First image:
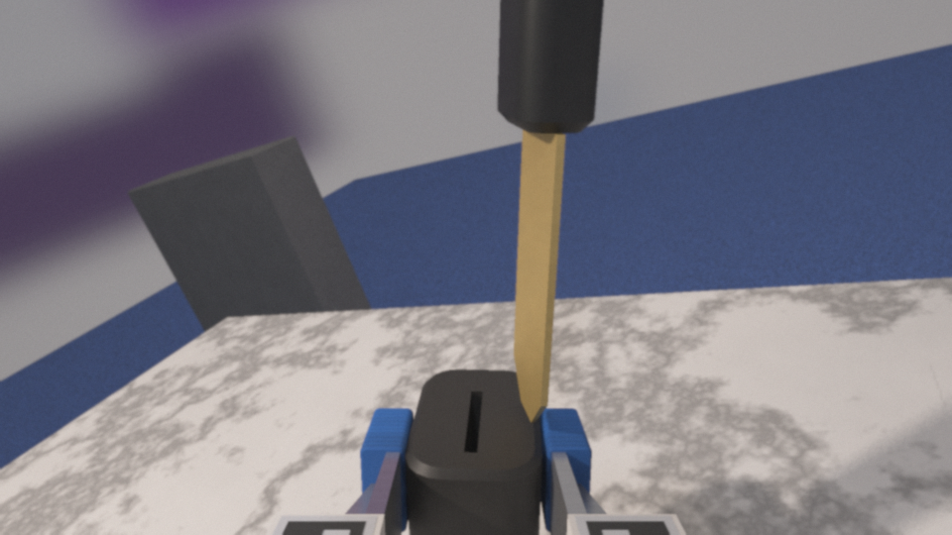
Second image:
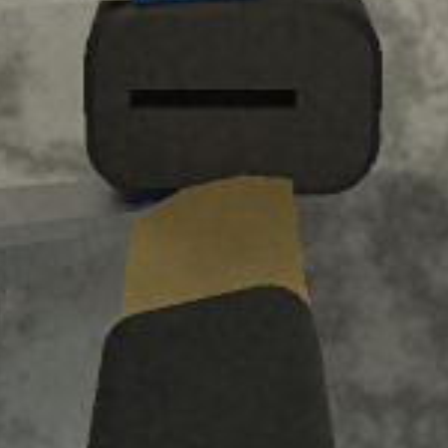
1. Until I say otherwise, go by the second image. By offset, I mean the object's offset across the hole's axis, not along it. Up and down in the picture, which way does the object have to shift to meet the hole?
Up

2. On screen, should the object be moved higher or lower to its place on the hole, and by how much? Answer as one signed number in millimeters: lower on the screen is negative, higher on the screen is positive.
+11.2 mm

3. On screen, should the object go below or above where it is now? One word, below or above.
above

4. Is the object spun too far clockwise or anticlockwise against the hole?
anticlockwise

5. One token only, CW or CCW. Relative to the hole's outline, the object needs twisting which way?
CW
